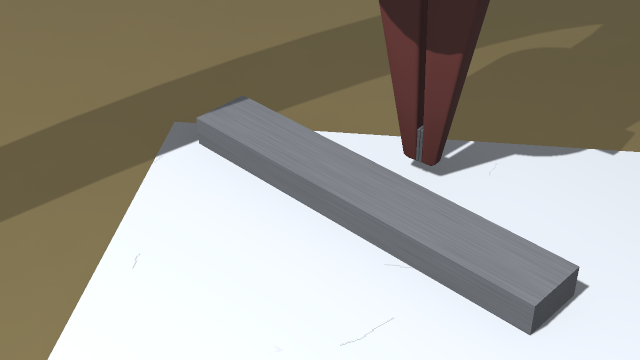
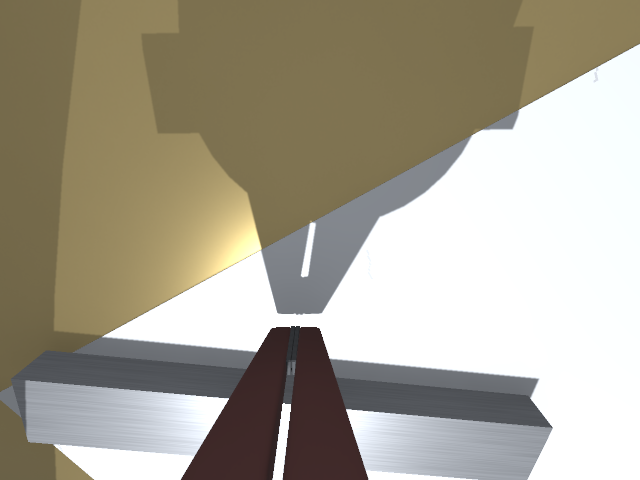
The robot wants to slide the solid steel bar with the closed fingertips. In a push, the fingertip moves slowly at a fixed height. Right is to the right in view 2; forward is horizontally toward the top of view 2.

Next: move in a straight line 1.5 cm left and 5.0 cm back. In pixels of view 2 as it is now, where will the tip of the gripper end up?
(262, 435)

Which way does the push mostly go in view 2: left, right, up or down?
down

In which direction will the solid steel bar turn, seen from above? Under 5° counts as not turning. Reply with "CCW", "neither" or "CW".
CCW
